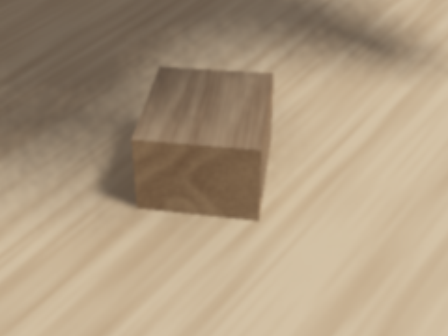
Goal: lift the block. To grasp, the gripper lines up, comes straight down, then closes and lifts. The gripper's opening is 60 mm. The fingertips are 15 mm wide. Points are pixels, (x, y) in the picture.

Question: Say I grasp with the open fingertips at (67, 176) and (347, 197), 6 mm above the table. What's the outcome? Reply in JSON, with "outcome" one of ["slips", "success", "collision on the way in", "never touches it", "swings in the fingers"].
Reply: {"outcome": "success"}
